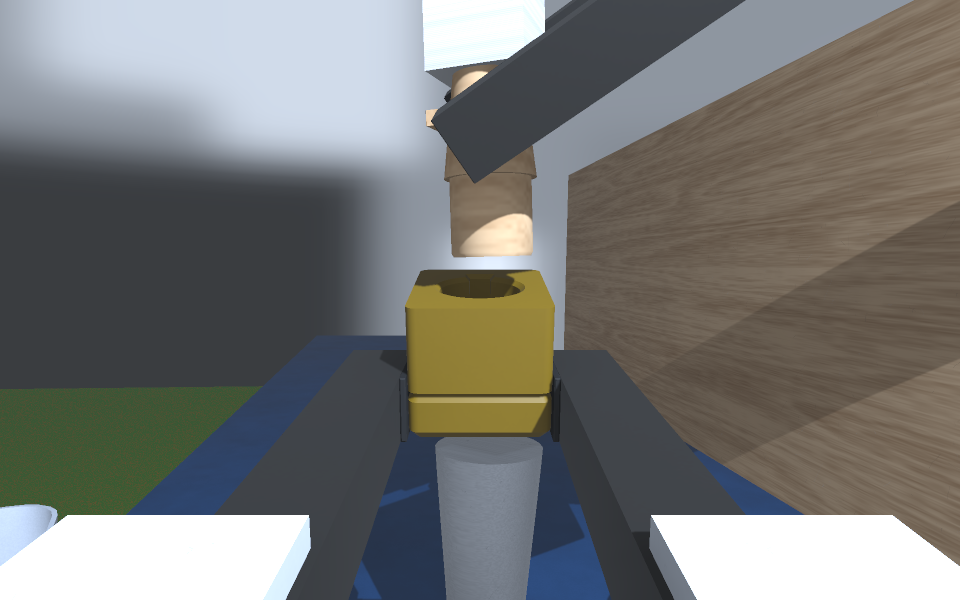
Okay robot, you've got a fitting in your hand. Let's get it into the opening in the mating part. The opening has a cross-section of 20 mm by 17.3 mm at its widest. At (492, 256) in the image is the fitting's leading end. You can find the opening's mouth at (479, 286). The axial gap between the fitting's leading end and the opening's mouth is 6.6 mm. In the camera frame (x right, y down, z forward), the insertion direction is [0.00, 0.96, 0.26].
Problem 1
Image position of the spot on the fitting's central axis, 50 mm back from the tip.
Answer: (485, 9)

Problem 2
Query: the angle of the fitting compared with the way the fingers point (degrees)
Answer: 60°

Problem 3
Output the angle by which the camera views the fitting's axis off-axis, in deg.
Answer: 90°

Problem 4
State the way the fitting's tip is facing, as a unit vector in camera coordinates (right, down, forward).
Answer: [0.03, 1.00, 0.07]

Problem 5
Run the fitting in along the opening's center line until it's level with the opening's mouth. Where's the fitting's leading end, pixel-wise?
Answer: (492, 286)

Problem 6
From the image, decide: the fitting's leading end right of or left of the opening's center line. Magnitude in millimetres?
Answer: Right, 3 mm

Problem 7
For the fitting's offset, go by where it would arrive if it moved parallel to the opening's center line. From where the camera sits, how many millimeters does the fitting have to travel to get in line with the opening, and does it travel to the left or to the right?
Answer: 3 mm, to the left

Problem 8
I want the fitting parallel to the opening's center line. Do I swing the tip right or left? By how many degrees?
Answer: Left, 2°

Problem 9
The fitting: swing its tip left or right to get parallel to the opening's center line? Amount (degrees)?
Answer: Left, 2°

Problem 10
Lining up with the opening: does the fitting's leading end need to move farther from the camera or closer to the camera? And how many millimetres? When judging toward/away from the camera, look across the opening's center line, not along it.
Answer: 0 mm

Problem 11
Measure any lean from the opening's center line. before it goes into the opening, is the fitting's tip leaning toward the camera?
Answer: yes

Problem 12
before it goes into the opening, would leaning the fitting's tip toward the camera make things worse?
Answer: yes

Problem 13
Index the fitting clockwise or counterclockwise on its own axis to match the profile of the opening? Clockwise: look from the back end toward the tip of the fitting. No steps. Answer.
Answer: Counterclockwise

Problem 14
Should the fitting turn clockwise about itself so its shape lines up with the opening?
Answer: No

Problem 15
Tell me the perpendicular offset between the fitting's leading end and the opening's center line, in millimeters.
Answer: 3 mm
